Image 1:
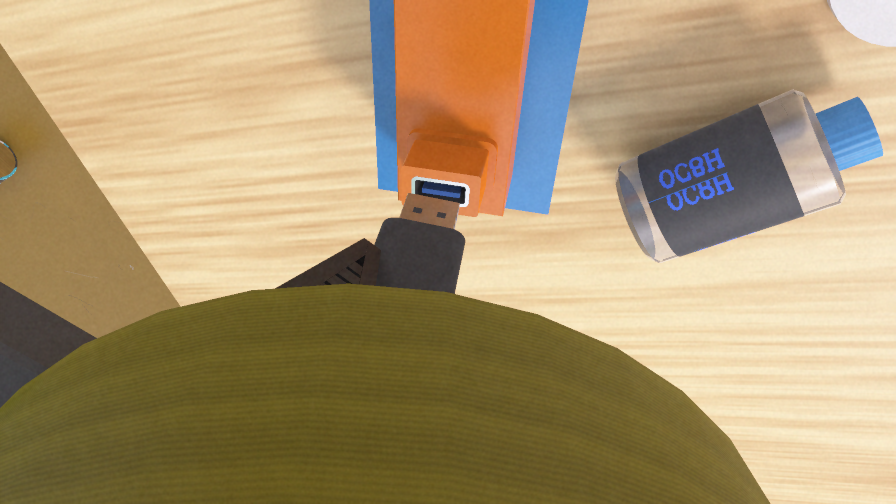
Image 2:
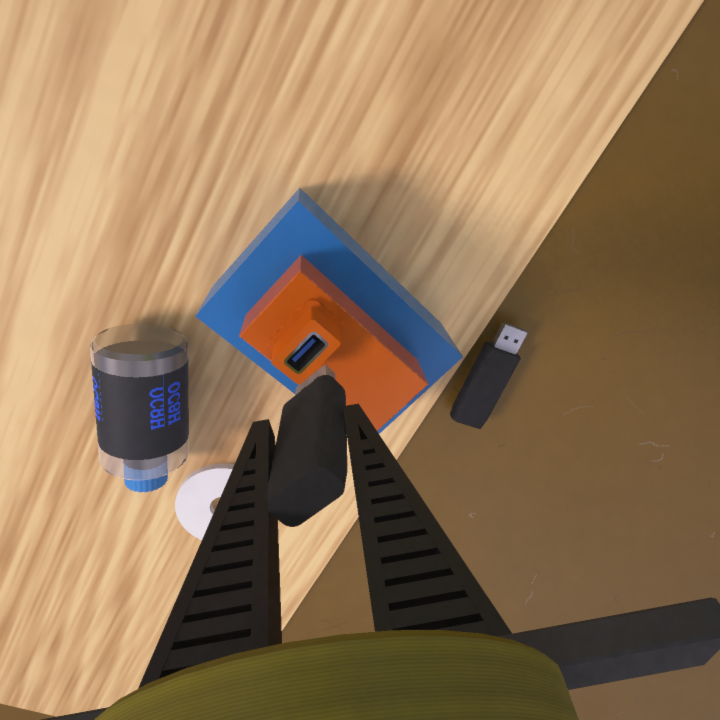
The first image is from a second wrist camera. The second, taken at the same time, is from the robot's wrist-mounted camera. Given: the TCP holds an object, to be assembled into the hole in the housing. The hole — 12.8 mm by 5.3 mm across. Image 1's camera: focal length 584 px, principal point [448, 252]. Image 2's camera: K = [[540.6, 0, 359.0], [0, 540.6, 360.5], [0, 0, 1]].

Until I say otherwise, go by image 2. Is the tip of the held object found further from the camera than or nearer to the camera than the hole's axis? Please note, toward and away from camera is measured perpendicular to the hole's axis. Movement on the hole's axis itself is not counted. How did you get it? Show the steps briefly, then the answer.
Image 2: leading end at [315, 380], hole at [305, 353]
Image 1: leading end at [432, 205], hole at [440, 191]
Let g be the gap along the axis, d the offset away from image 2's camera, and s the offset to the right in image 2
s ≈ 2.9 mm
In image 2 it looks 8.1 mm out along the axis: 0.39 g + 0.92 d - 0.02 s = 8.1
In image 1 it looks 3.3 mm out along the axis: 0.59 g - 0.68 d - 0.43 s = 3.3
Solving: g = 12.0 mm, d = 3.8 mm
Answer: Further
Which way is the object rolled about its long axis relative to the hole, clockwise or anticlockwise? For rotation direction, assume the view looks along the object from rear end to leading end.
Clockwise
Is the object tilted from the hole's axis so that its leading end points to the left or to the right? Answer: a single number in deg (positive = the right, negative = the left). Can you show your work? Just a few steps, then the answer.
Leading end at [315, 380]
50 mm back along its center line: [306, 489]
If it were straight, that would be at [318, 485]
The difference has a component of 11.9 px to the left
At about 4.77 px/mm, that's 11.9 / 4.77 = 2.5 mm
Its rear end leans asin(2.5 / 50) = 3° that way, so its leading end points to the right
Answer: 3
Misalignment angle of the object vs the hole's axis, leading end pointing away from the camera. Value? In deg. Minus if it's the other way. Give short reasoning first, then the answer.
If it were straight, the object would be seen about 26° from end-on
It's seen about 27° from end-on
Its rear end leans 27 - 26 = 1° further from the camera, so its leading end points nearer to the camera
Answer: -1
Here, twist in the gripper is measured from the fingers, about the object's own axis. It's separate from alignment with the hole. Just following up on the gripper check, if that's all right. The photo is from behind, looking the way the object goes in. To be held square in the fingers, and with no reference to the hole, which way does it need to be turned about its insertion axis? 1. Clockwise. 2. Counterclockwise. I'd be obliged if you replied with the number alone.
1
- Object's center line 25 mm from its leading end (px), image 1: [410, 281]
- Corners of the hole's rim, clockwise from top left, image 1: [415, 179], [466, 186], [464, 204], [414, 196]
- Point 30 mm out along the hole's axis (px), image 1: [409, 271]
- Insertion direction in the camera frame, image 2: [-0.09, -0.41, 0.91]
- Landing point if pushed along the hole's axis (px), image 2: [315, 364]
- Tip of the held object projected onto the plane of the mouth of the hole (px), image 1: [443, 176]
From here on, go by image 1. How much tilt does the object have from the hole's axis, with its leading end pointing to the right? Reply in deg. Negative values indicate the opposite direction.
-3
